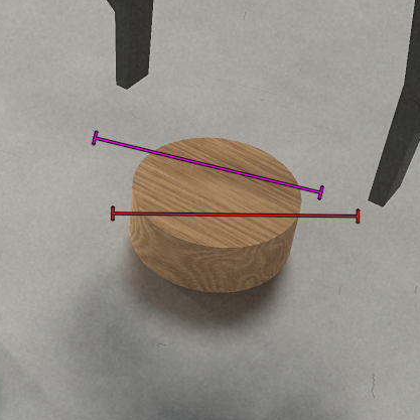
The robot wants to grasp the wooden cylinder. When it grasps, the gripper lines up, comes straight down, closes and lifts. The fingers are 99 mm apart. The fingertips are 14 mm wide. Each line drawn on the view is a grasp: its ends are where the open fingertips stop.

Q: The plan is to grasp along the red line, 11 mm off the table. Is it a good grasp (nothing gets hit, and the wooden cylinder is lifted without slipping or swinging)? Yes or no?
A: Yes
